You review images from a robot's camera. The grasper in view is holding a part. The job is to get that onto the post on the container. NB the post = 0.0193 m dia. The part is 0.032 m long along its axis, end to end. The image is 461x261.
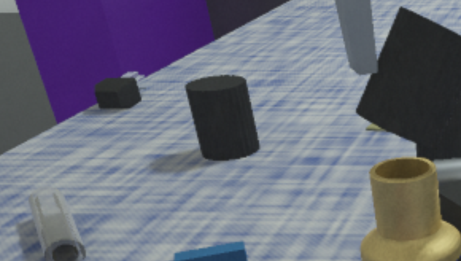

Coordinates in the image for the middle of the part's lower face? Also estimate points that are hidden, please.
(396,129)

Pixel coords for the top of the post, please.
(402,168)

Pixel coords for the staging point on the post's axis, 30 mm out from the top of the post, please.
(390,66)

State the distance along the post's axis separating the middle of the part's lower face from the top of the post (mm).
11.2

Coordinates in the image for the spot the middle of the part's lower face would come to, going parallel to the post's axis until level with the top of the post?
(400,166)

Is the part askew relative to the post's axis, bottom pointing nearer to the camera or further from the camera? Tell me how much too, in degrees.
12° nearer

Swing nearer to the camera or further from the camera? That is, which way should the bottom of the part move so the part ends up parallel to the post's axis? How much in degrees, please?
12° further

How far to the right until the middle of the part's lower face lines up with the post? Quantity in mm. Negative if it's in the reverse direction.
0.4

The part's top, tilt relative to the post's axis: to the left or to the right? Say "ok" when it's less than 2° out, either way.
right
